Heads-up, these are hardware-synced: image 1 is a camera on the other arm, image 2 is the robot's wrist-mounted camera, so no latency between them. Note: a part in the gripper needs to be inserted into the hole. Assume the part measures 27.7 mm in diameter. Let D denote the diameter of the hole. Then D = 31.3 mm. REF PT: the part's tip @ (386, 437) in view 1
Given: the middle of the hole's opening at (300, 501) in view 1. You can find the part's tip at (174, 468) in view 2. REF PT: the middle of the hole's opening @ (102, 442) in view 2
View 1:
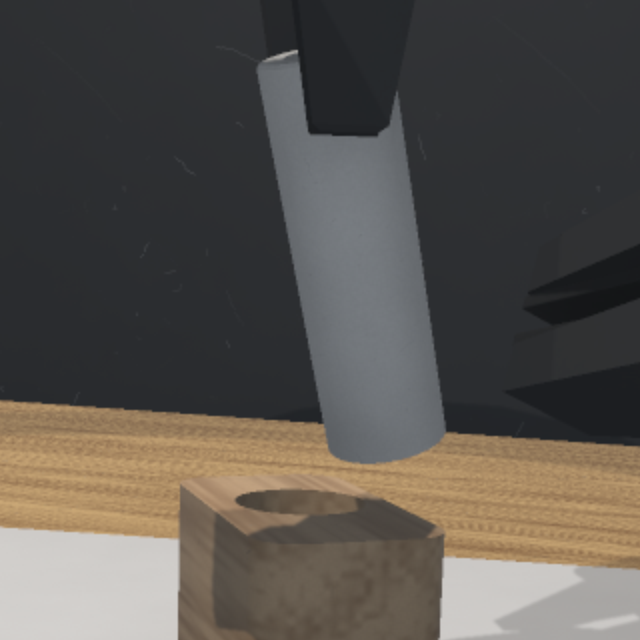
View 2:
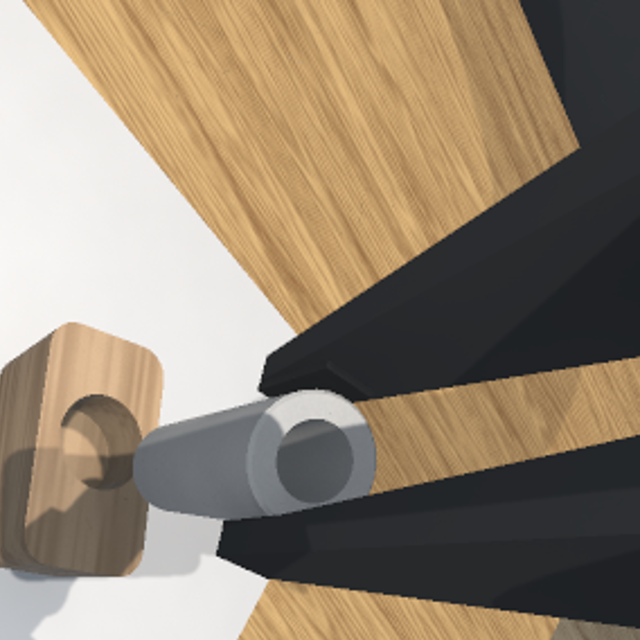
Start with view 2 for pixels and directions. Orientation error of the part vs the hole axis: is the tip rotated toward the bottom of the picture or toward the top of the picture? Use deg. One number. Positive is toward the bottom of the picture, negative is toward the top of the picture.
-2
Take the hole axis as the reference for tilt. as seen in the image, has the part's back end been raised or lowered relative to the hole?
it's been lowered.
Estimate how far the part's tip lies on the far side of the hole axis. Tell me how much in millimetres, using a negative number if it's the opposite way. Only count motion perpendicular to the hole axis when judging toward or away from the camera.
13.5
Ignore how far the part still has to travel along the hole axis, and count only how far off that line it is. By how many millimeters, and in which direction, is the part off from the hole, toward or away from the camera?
13.5 mm away from the camera
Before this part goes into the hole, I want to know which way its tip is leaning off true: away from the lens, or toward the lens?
Away from the lens
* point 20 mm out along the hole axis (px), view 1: (303, 417)
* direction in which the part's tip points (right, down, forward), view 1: [0.19, 0.89, 0.41]
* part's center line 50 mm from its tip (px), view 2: (238, 465)
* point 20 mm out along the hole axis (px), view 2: (135, 430)
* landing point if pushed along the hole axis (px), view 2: (146, 474)
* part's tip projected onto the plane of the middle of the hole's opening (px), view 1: (383, 504)
